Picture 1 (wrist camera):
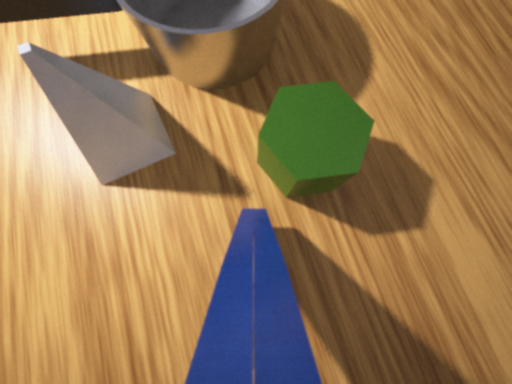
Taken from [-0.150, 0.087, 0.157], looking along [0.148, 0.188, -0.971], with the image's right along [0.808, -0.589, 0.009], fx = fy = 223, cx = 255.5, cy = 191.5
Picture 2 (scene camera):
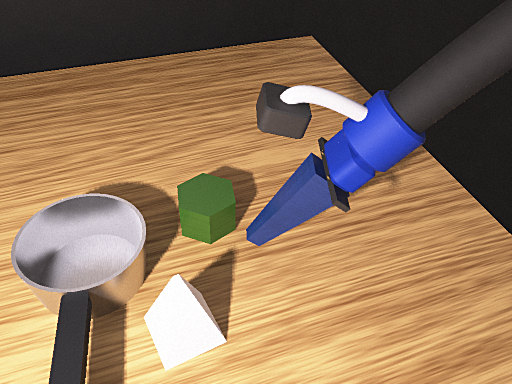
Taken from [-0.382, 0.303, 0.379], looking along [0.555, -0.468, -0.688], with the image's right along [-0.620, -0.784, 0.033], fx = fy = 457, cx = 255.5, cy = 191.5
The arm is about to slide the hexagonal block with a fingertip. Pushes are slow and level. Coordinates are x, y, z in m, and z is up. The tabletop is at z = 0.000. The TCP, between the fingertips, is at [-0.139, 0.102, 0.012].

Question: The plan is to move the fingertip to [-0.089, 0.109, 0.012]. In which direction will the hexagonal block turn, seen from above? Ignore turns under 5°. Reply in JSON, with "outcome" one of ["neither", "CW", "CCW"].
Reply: {"outcome": "CCW"}

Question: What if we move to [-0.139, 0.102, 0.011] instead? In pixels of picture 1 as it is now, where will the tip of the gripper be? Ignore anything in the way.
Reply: [253, 217]
